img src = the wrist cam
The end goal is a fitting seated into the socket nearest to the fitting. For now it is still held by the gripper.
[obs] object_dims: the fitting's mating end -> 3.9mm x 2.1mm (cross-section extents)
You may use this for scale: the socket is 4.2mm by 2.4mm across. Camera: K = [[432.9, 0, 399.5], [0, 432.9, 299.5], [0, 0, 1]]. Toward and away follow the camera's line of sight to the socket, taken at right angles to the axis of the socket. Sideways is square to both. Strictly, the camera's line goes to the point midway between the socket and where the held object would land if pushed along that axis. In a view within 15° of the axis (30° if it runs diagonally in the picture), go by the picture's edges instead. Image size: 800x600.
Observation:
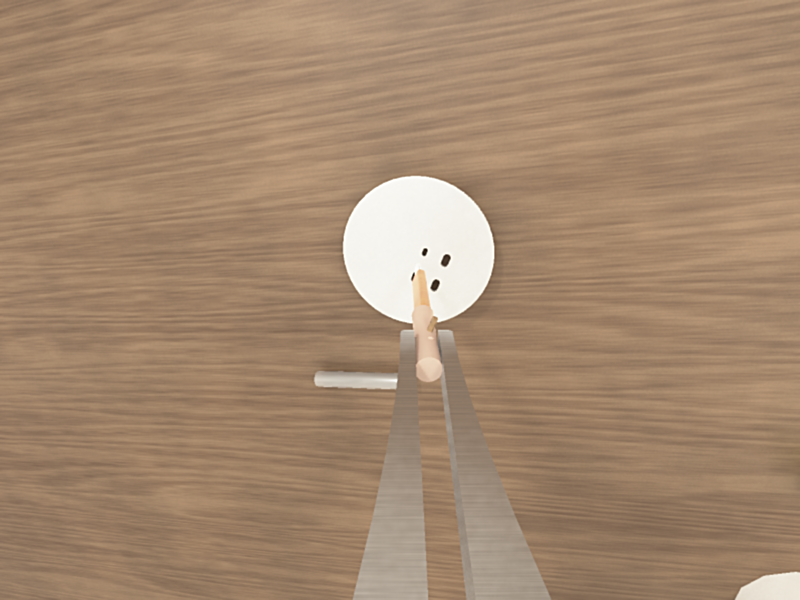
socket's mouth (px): [424, 252]
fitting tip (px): [417, 267]
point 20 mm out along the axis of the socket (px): [418, 264]
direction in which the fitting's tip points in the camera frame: [0.00, -0.41, 0.91]
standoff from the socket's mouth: 16 mm
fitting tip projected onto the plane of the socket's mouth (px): [422, 257]
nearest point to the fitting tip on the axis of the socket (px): [419, 261]
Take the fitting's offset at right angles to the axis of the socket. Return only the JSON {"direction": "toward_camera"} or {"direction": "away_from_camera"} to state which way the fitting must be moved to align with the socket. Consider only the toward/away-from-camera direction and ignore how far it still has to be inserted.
{"direction": "toward_camera"}
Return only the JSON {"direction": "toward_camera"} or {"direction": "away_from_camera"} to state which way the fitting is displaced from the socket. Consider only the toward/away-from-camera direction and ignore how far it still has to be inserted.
{"direction": "away_from_camera"}
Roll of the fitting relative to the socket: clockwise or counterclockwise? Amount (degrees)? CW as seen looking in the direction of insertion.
Can't tell exactly from this view: probably between 20 degrees clockwise and 11 degrees counterclockwise. I'd look again from closer, or from another side.
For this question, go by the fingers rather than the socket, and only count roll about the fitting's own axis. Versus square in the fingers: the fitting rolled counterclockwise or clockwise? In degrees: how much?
Hard to tell from this view: somewhere between 41 degrees clockwise and 9 degrees clockwise. I'd look again from closer, or from another side.
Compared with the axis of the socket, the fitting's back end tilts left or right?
right
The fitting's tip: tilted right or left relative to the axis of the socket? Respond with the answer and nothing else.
left
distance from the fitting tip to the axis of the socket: 3 mm
